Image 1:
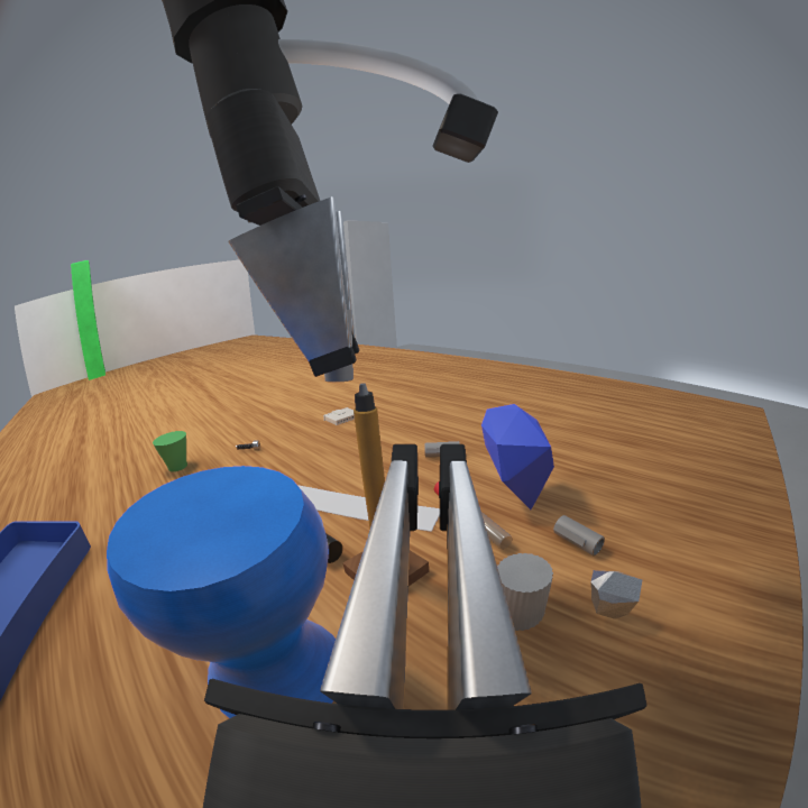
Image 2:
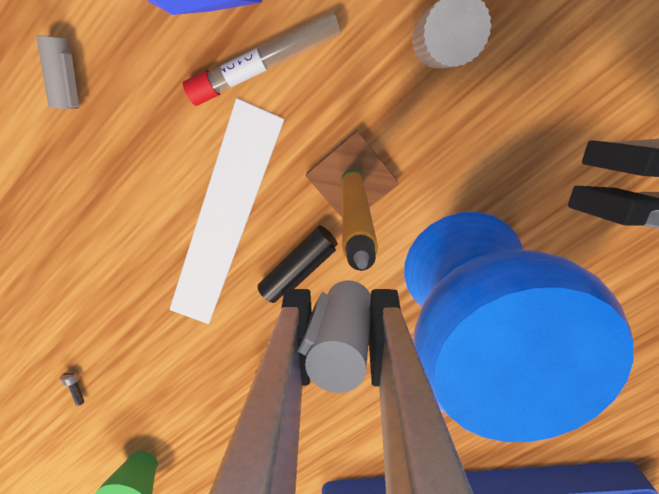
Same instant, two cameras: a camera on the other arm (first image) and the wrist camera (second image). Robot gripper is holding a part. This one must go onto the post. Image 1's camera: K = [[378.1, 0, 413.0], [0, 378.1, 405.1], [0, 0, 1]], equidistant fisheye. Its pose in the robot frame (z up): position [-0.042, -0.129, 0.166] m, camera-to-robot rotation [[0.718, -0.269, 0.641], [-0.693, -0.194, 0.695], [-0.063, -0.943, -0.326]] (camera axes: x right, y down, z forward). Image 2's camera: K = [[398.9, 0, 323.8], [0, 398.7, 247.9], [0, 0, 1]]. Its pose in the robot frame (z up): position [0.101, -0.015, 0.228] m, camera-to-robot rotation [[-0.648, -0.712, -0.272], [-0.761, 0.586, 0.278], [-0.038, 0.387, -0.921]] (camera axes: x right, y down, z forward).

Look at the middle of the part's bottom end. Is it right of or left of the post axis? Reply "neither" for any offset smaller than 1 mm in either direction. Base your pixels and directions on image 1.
Left
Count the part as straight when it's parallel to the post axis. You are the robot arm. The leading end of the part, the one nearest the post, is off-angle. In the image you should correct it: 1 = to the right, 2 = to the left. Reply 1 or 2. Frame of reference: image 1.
1
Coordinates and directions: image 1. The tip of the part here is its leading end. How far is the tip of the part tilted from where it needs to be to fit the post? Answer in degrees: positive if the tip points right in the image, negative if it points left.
-3.9°
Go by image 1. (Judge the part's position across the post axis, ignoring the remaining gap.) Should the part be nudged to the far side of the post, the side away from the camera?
No
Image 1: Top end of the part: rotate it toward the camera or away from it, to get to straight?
Toward
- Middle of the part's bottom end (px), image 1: (339,380)
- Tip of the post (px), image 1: (362,384)
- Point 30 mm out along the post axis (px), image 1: (356,320)
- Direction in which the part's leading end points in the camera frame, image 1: [0.02, 0.98, 0.21]
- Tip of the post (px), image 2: (362,264)
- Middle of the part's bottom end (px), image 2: (349,300)
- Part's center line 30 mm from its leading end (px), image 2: (337,358)
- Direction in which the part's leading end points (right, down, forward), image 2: [0.15, -0.33, 0.93]
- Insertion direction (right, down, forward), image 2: [0.04, -0.39, 0.92]
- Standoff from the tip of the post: 1.9 mm
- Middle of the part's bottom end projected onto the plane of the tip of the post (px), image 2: (349,297)
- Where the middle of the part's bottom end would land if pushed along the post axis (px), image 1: (339,384)
